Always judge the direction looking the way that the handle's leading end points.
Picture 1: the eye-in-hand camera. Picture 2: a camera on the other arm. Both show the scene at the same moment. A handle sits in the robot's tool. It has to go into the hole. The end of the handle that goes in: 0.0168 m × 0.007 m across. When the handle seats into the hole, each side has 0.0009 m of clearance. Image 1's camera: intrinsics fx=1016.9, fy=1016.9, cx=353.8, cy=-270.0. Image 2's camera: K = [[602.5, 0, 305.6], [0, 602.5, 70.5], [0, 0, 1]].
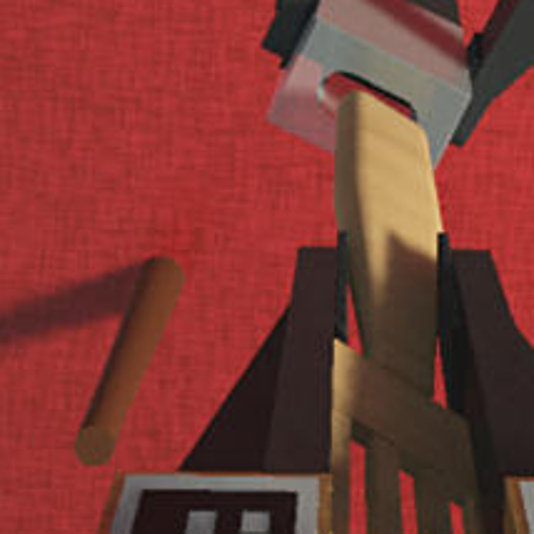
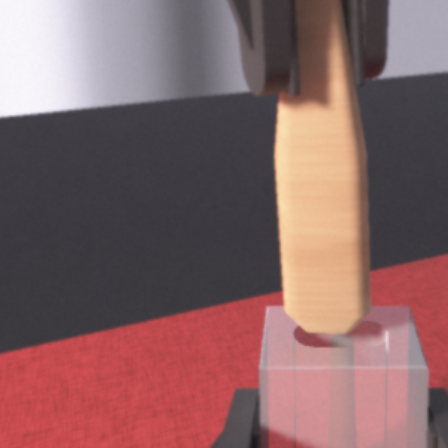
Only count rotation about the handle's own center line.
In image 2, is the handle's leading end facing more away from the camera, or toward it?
Away
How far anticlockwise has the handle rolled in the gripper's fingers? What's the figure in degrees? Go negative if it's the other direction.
-31
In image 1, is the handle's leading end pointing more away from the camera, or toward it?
Away
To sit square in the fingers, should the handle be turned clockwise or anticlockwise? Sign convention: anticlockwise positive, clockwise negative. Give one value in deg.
31
